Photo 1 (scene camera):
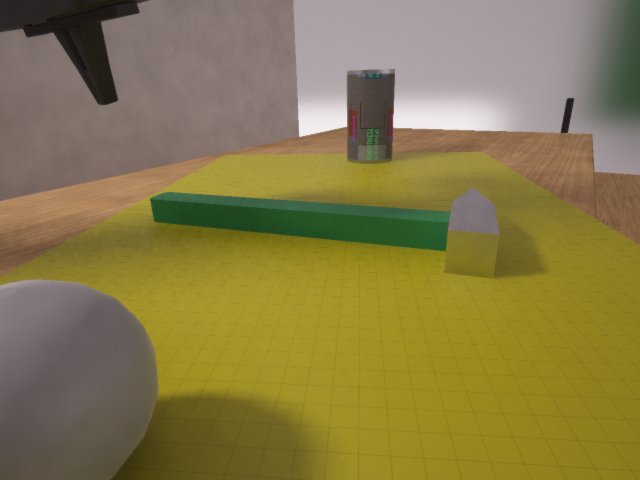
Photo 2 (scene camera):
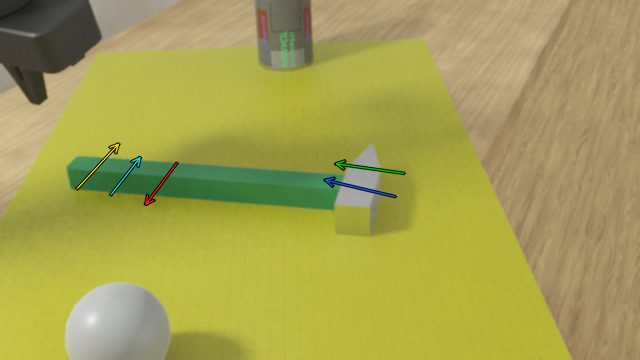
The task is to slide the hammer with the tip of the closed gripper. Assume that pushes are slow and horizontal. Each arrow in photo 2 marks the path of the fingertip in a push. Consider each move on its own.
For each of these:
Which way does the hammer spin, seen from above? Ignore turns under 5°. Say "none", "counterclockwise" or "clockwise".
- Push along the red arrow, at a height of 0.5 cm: counterclockwise
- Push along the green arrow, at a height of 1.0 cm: counterclockwise
